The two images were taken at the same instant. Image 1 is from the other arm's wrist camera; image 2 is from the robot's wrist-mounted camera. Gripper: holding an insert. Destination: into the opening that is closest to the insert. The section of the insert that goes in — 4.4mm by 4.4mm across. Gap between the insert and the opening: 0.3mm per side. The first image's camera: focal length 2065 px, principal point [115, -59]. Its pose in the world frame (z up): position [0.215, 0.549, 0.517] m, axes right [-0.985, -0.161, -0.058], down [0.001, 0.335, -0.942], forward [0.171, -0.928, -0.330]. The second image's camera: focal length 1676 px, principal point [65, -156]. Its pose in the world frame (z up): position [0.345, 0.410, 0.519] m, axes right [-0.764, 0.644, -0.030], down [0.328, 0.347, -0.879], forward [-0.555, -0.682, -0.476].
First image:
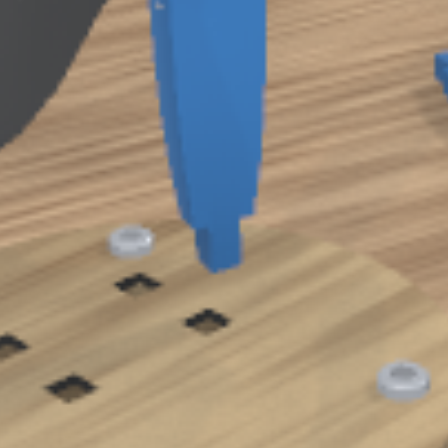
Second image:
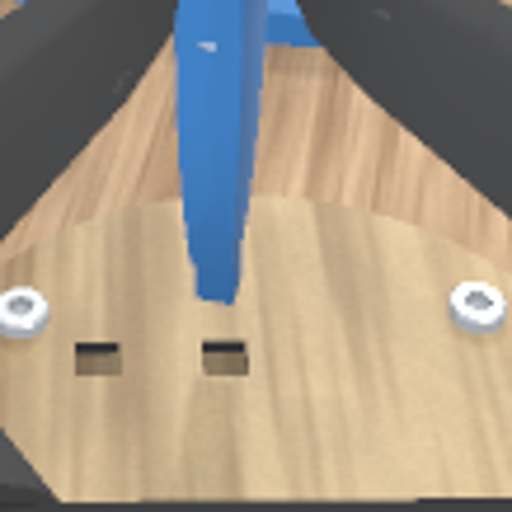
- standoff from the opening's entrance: 6.9 mm
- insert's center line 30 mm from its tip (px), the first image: [209, 46]
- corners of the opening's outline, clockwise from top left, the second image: [201, 341], [246, 340], [250, 374], [203, 375]
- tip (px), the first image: [219, 263]
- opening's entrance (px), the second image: [225, 358]
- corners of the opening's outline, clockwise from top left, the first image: [179, 321], [208, 308], [234, 321], [205, 335]
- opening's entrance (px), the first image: [206, 321]
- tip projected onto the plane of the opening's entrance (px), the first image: [221, 311]
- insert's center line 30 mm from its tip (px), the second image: [221, 64]
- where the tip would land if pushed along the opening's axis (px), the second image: [217, 336]

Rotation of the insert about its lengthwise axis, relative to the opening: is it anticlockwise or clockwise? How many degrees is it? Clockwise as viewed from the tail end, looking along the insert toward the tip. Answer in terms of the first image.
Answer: Unclear from this view: probably between 37° clockwise and 6° clockwise. A closer look or another angle would help.
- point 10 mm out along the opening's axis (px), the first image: [203, 251]
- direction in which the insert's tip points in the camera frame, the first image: [0.06, 0.94, 0.33]
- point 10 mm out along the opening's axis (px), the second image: [226, 288]

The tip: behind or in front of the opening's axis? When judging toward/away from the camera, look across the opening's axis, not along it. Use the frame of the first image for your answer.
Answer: behind

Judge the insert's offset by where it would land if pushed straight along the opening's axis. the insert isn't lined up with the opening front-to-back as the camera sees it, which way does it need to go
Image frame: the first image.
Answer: forward, toward the camera

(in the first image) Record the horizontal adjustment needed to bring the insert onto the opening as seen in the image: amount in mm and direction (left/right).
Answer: 2.0 mm left
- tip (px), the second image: [218, 289]

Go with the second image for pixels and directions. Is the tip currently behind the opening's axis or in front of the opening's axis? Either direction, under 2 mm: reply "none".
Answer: behind

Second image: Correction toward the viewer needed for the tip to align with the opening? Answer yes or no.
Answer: yes
